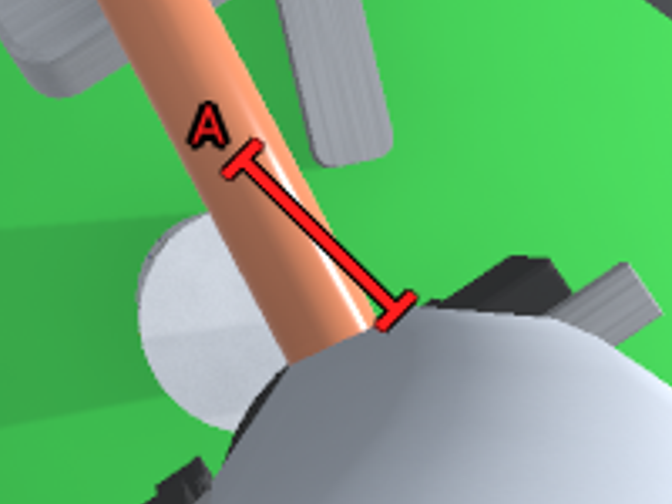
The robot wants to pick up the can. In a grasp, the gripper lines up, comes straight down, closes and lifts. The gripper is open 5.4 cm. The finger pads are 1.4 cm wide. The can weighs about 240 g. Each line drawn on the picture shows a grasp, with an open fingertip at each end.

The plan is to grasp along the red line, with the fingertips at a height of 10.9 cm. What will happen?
It slips out as the fingers close.
